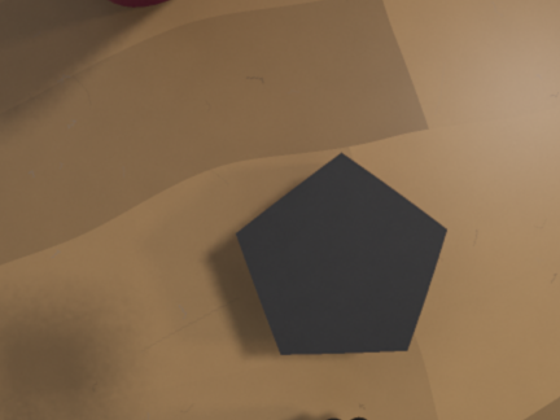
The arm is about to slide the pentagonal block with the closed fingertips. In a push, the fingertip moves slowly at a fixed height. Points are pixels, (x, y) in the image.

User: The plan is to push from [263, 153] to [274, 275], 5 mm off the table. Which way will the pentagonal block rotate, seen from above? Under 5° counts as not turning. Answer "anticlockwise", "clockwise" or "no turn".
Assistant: anticlockwise
